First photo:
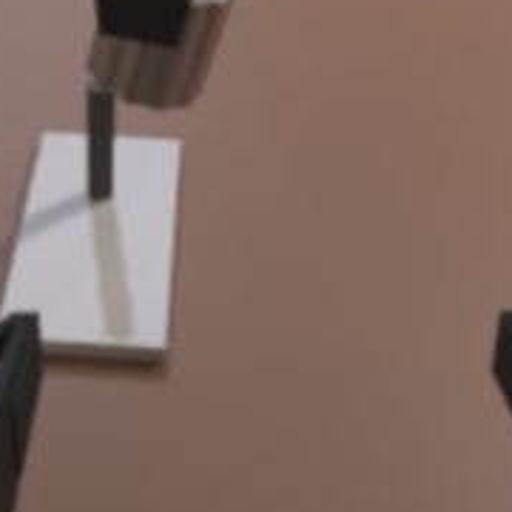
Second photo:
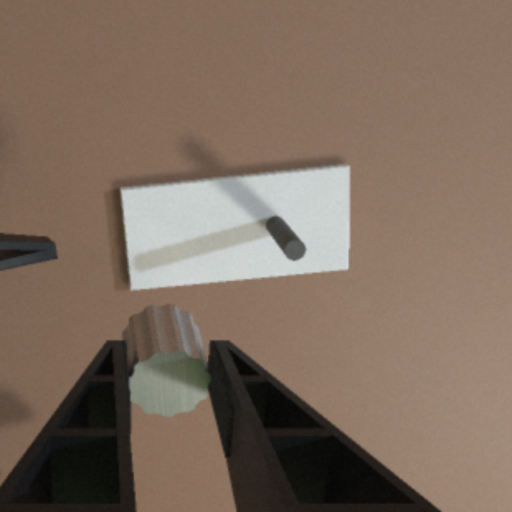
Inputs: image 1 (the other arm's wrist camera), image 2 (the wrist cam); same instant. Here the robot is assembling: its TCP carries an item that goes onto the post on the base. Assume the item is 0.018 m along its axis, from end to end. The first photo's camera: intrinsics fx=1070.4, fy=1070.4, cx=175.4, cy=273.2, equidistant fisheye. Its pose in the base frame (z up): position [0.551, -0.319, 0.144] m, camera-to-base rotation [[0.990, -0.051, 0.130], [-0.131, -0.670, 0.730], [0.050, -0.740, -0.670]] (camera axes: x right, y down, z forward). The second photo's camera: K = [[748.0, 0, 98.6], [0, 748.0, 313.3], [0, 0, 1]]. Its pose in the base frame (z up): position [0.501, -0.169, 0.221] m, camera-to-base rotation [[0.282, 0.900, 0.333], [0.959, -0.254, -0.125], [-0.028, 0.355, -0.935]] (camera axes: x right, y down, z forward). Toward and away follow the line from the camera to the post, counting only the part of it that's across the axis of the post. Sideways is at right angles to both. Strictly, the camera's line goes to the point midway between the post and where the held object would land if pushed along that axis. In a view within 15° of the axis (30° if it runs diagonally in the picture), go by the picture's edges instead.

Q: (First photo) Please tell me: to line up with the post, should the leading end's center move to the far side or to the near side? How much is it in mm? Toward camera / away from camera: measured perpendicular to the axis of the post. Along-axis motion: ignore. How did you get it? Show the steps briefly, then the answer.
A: The first photo: leading end at (143, 77), post at (101, 84)
The second photo: leading end at (160, 336), post at (295, 250)
Let g be the gap along the axis, d the offset away from the first photo's camera, and s the offset to the right in the first photo
s ≈ 7.3 mm
In the first photo it looks 1.2 mm out along the axis: 0.85 g + 0.53 d - 0.01 s = 1.2
In the second photo it looks -36.6 mm across the axis (right is positive): 0.87 d - 0.5 s = -36.6
Solving: g = 25.1 mm, d = -37.9 mm
So: Far side, 37.9 mm
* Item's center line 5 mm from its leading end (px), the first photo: (152, 50)
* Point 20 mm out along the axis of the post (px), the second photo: (313, 273)
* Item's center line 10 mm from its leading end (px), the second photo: (164, 361)
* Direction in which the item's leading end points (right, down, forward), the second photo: [-0.04, -0.55, 0.83]
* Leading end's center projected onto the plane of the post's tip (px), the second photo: (155, 300)
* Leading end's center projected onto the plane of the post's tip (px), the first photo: (138, 205)
